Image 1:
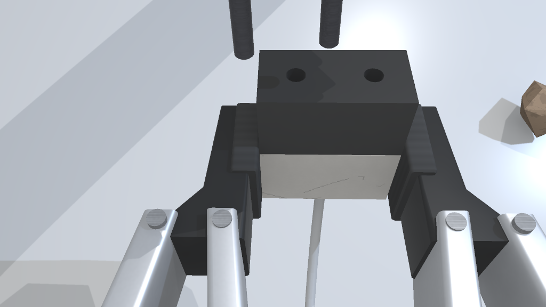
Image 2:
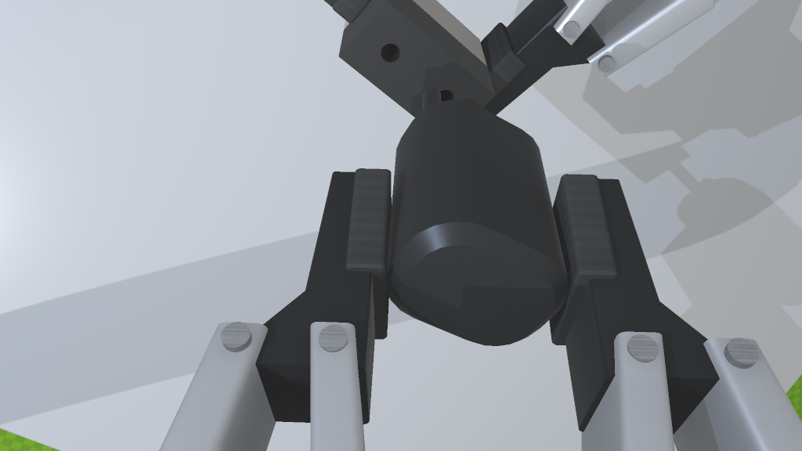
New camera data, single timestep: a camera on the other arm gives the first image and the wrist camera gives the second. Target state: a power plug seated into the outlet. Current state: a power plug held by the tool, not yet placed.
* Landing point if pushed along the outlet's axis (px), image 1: (286, 85)
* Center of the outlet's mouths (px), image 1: (334, 75)
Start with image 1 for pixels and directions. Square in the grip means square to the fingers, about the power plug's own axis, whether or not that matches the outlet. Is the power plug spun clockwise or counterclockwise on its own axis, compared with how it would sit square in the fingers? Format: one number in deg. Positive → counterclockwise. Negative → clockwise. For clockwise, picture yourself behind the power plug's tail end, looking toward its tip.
-29
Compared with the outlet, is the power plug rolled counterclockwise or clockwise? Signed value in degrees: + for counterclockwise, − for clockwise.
12
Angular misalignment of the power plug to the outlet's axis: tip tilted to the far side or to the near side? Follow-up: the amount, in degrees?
Near side, 5°
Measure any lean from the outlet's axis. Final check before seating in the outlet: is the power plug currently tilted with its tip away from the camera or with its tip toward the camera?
It is tilted with its tip 5° toward the camera.
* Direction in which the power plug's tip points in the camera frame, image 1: [0.03, 0.67, 0.74]
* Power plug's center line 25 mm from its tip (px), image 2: (468, 169)
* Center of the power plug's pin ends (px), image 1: (286, 49)
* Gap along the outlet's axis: 11 mm
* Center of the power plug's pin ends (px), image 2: (464, 112)
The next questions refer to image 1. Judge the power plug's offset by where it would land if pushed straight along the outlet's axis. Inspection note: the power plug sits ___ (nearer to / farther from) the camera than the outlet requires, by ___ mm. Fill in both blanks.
Nearer to, 5 mm
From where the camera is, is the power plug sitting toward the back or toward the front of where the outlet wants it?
front
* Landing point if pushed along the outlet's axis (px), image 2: (461, 93)
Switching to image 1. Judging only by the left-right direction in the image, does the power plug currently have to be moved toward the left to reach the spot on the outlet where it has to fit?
No
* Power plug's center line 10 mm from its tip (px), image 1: (286, 8)
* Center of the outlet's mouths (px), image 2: (418, 76)
